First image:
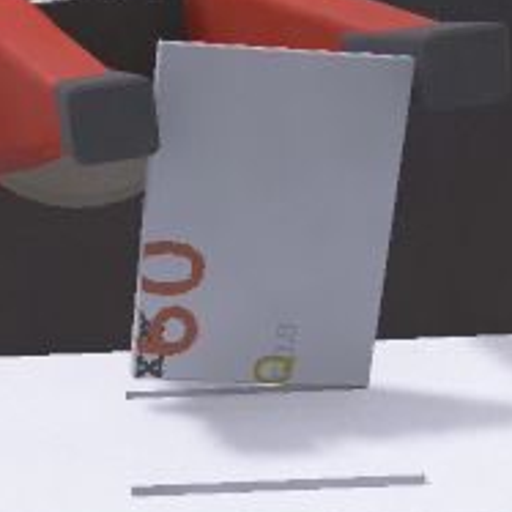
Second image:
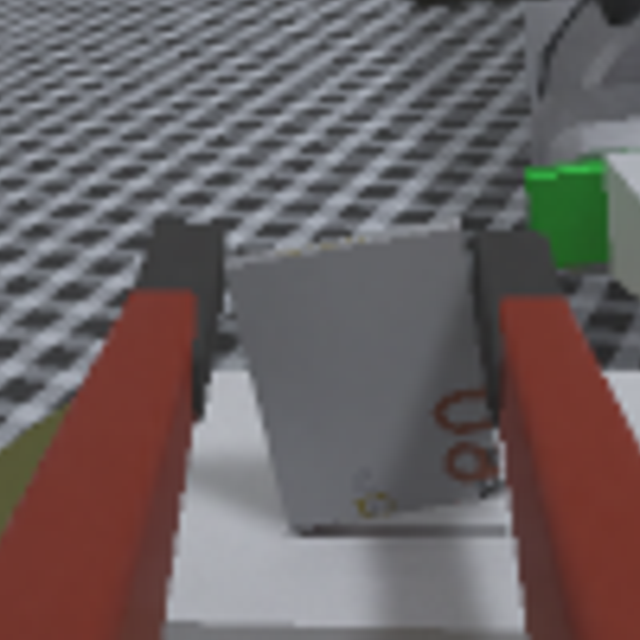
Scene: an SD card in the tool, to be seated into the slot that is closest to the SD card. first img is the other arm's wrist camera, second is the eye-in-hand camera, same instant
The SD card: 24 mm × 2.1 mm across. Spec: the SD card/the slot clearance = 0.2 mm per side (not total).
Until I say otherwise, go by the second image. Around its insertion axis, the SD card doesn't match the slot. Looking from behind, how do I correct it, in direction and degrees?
Clockwise by 7°
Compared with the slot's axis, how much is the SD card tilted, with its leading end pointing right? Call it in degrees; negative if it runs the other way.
+7
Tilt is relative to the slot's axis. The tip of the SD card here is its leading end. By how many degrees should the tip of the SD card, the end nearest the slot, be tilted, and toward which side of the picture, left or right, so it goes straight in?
7° to the left
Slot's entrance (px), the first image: (246, 390)
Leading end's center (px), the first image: (249, 380)
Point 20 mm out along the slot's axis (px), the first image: (244, 192)
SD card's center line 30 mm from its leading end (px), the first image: (284, 71)
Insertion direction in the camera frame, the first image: [0.05, 0.94, 0.33]
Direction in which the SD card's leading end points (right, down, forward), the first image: [-0.07, 0.94, 0.32]
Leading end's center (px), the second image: (397, 509)
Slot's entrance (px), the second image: (397, 530)
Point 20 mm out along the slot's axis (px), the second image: (385, 367)
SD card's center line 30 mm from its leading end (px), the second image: (344, 259)
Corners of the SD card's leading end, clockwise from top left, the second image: (290, 521), (504, 486), (506, 496), (289, 531)
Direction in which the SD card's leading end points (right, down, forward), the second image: [0.15, 0.90, 0.40]
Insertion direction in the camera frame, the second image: [0.03, 0.91, 0.41]
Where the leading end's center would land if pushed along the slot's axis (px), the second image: (398, 521)
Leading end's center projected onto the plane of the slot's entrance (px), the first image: (249, 395)
